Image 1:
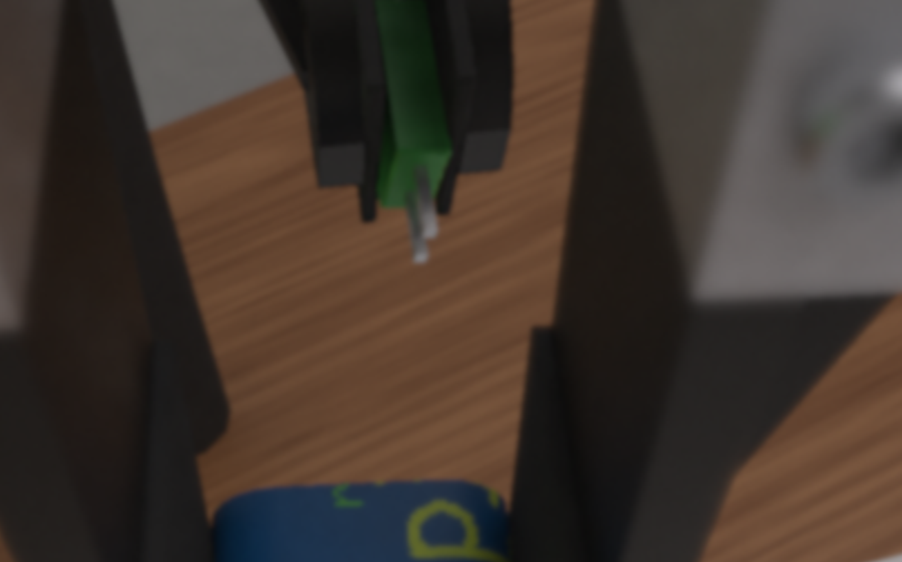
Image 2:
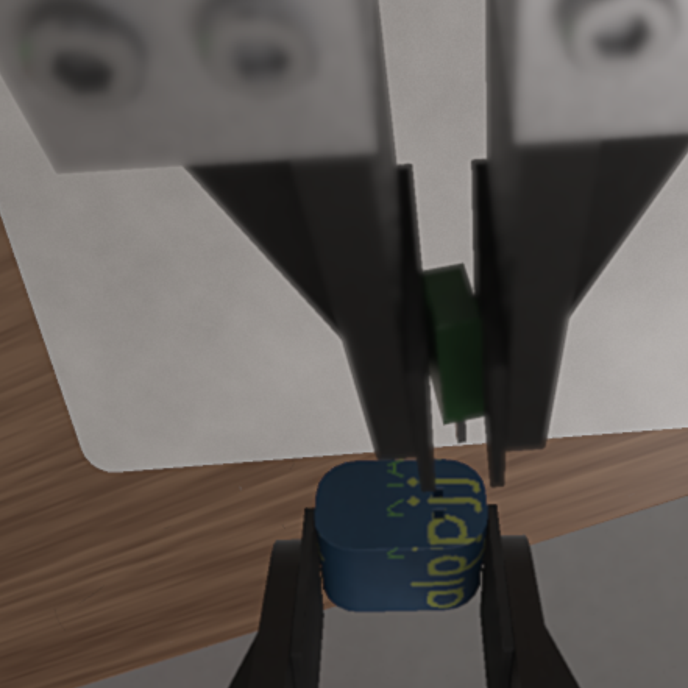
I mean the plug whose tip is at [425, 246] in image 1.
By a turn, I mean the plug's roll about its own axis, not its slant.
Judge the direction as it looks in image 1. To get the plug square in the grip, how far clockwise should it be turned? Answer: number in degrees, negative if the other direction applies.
-10
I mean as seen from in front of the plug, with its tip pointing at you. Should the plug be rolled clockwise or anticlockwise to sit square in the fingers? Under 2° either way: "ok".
Anticlockwise
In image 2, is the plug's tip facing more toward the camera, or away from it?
Away
